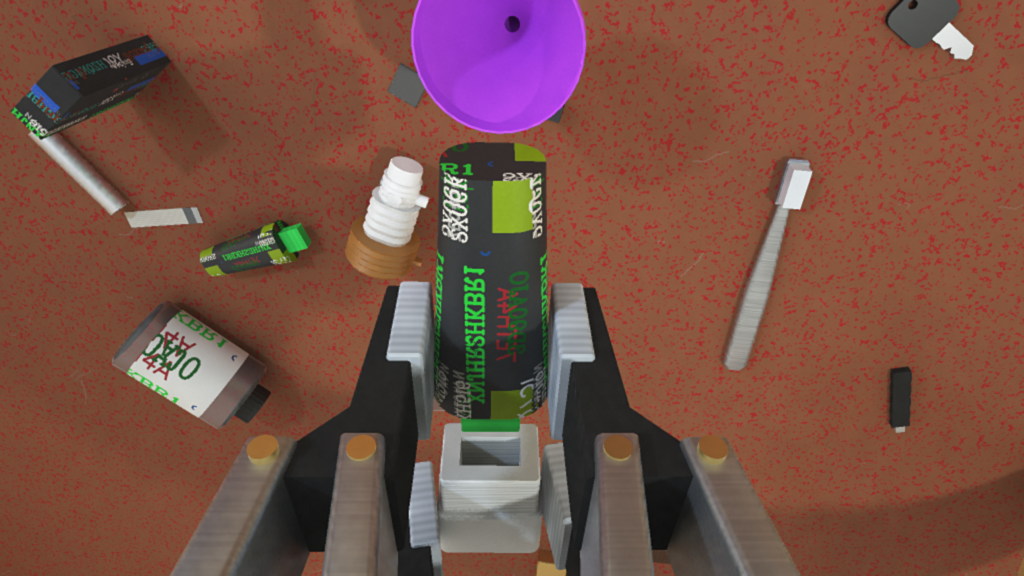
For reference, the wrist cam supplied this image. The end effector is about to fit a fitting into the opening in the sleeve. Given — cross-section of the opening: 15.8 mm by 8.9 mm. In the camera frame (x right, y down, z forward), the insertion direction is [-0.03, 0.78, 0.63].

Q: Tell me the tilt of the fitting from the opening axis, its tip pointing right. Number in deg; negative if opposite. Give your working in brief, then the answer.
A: Tip at [490, 420]
50 mm back along its center line: [492, 254]
If it were straight, that would be at [492, 254]
The difference has a component of 0.0 px left
At about 5.2 px/mm, that's 0.0 / 5.2 = 0.0 mm
Its rear end leans asin(0.0 / 50) = 0° that way
Answer: 0

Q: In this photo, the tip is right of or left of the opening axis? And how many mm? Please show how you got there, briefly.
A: Tip at [490, 420], opening at [490, 450]
Gap along the axis ≈ 14.3 mm
Pushed straight in, it lands at [490, 456]
Its miss has a component of 0.2 px left
Scale that way ≈ 3.87 px/mm
Offset = 0.2 / 3.87 = 0.1 mm
Answer: 0.1 mm left

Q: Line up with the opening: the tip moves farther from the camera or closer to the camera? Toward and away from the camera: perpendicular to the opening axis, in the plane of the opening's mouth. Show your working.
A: Tip at [490, 420], opening at [490, 450]
Gap along the axis ≈ 14.3 mm
Pushed straight in, it lands at [490, 456]
Its miss has a component of 5.3 px closer to the camera
Scale that way ≈ 3.26 px/mm
Offset = 5.3 / 3.26 = 1.6 mm
Answer: Farther

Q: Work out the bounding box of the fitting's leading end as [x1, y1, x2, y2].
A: [463, 409, 518, 431]

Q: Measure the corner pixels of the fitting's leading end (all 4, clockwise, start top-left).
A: [464, 409], [517, 410], [518, 431], [463, 431]

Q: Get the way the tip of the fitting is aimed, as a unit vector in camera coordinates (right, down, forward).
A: [-0.03, 0.78, 0.63]

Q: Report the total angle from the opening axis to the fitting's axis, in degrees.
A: 0
